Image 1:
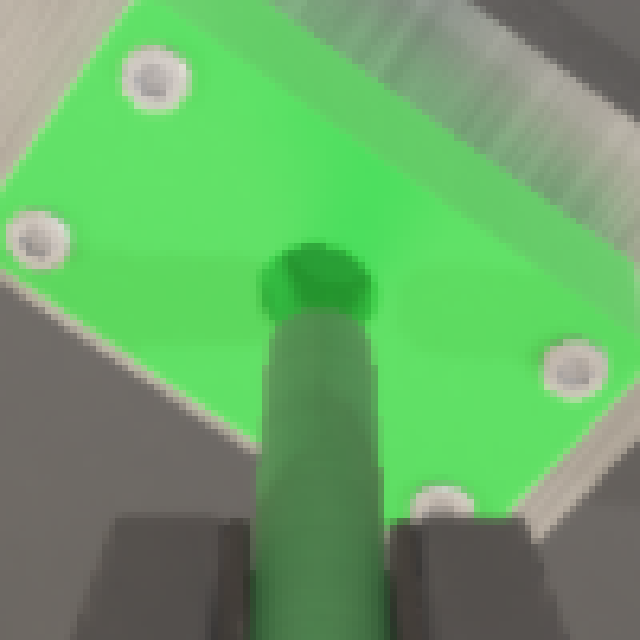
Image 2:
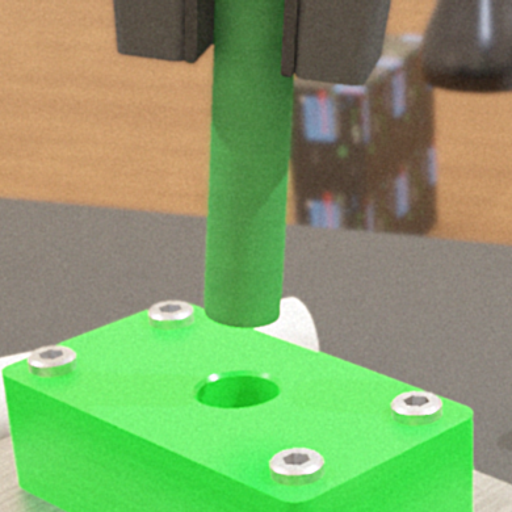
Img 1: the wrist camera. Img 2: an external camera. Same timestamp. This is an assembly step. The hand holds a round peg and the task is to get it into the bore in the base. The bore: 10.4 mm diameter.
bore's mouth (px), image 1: [317, 297]
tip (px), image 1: [319, 357]
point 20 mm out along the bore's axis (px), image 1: [286, 411]
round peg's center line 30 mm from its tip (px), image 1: [319, 569]
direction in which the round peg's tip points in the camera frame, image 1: [0.00, -0.25, 0.97]
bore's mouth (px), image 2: [237, 389]
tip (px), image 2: [242, 312]
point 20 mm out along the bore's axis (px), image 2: [224, 237]
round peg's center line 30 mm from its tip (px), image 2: [253, 69]
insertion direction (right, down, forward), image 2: [0.02, 0.87, 0.49]
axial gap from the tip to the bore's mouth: 10.5 mm
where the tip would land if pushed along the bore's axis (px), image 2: [248, 390]
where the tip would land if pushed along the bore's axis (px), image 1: [334, 301]

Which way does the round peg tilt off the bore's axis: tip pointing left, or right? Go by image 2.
left

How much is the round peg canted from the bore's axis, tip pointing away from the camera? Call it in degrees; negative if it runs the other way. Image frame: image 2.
+2

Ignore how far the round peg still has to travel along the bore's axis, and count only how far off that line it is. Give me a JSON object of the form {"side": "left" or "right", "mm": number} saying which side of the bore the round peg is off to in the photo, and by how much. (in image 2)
{"side": "right", "mm": 1.4}

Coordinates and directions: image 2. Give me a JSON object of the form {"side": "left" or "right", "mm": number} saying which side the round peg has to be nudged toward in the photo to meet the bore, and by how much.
{"side": "left", "mm": 1.4}

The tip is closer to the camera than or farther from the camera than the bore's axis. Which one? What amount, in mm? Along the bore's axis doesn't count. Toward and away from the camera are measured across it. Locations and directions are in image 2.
closer, 0.7 mm

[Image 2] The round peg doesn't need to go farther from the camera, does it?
Yes, it does.
